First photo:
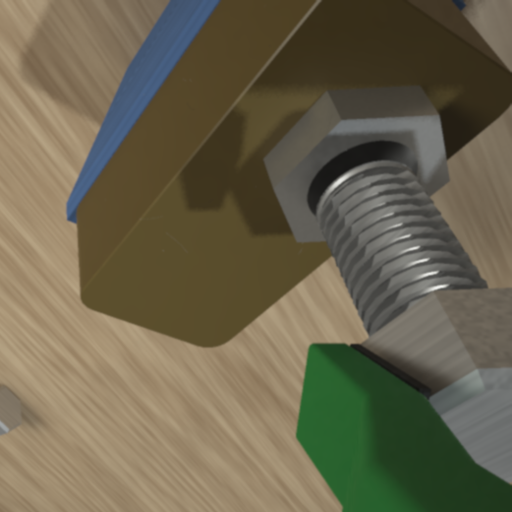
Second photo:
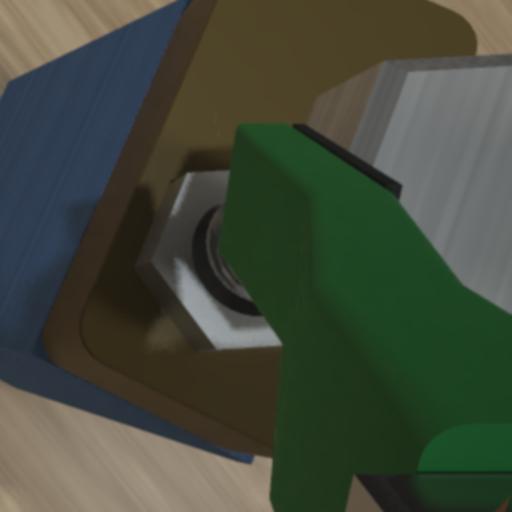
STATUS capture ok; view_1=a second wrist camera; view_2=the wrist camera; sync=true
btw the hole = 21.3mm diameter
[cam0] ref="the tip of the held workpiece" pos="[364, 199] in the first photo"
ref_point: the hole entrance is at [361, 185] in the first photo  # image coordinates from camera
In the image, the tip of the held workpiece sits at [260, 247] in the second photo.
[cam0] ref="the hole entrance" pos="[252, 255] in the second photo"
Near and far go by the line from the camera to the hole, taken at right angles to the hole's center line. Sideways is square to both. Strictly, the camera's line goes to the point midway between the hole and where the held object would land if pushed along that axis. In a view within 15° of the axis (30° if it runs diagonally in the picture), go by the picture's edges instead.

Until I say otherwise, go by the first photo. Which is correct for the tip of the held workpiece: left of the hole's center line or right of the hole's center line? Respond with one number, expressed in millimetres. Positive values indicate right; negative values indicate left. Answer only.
-0.5

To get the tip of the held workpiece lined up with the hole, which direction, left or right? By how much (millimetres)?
Right, 0.5 mm

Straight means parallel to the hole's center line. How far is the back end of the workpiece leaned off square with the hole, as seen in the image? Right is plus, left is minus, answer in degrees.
1.9°

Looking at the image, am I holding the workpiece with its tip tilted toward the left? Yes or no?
Yes

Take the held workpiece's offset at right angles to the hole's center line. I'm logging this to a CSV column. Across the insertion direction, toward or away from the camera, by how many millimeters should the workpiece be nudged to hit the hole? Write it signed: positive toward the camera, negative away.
0.7

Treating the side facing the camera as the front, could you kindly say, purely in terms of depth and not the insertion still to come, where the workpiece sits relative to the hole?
Behind it

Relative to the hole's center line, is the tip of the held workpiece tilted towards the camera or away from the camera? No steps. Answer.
Away

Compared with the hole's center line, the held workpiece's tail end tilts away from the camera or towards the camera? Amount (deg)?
Towards, 2.3°

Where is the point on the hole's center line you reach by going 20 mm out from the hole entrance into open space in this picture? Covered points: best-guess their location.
[393, 252]

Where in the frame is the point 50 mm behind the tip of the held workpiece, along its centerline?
[470, 397]

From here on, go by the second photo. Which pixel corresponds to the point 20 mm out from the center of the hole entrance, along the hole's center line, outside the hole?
[308, 236]

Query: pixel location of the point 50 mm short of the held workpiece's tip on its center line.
[455, 202]

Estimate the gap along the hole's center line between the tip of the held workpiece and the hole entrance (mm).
3.7 mm

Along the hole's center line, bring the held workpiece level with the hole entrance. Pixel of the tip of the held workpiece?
[251, 250]

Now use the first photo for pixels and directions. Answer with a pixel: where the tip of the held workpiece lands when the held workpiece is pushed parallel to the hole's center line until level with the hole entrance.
[359, 188]
